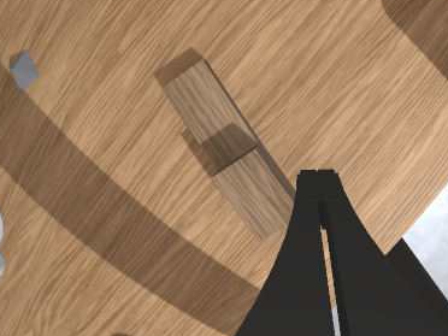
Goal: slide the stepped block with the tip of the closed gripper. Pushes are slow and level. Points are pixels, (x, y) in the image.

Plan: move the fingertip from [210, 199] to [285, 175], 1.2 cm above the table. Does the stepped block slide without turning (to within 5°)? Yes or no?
No
